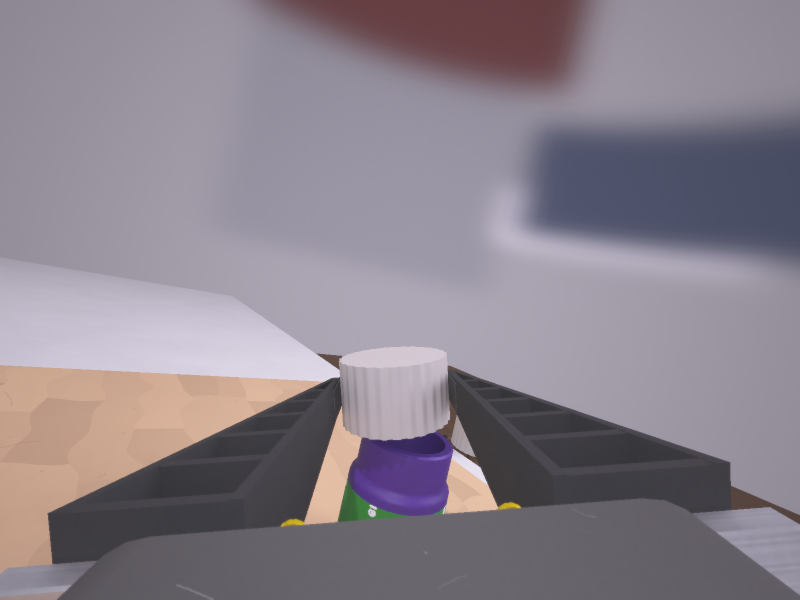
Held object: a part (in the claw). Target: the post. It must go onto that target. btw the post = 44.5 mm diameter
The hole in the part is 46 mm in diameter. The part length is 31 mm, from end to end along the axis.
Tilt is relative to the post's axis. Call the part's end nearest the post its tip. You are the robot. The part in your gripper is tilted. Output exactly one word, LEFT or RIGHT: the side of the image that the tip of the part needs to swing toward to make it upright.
LEFT
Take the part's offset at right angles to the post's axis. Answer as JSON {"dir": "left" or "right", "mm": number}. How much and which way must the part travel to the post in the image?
{"dir": "right", "mm": 7.7}
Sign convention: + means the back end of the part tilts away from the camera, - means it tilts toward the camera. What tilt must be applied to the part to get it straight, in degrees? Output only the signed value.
+3
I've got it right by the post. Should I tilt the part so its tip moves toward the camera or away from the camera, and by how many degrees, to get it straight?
Tip toward the camera, 3°
